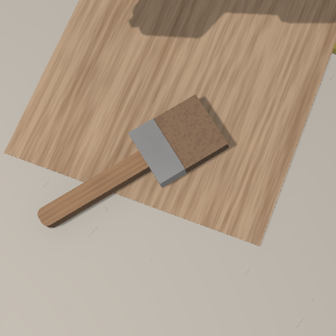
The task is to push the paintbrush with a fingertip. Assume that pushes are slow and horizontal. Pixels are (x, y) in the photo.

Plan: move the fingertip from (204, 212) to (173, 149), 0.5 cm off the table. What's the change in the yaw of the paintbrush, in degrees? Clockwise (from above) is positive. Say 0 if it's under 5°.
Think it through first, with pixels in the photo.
In the photo, it goes mostly up.
The center of mass is at (148, 158).
The push's line passes right of the center of mass.
Pushing up, right of the center of mass, turns it counterclockwise.
Answer: -14
